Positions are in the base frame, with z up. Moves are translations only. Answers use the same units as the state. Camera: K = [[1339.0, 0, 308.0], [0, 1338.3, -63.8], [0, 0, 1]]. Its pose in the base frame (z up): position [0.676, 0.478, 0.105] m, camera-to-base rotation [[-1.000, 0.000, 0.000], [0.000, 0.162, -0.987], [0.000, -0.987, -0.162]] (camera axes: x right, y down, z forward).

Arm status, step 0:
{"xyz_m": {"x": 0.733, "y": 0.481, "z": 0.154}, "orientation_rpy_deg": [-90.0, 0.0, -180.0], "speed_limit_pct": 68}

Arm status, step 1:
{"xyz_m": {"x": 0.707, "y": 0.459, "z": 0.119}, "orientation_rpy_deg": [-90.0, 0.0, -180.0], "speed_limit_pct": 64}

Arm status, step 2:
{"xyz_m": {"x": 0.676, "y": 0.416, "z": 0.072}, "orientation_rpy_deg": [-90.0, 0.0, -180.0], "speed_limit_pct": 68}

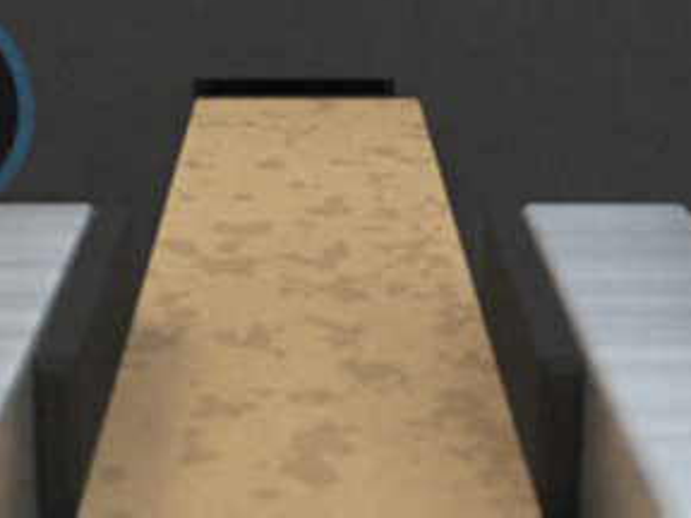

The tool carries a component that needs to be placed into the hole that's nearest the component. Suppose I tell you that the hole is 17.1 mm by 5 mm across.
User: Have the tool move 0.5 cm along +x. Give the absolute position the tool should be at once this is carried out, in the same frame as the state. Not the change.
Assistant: {"x": 0.681, "y": 0.416, "z": 0.072}
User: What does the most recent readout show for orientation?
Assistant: [-90.0, 0.0, -180.0]
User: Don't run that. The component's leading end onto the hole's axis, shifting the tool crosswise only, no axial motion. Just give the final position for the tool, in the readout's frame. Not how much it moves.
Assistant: {"x": 0.677, "y": 0.416, "z": 0.070}
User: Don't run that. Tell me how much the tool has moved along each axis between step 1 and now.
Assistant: {"x": -0.031, "y": -0.043, "z": -0.047}
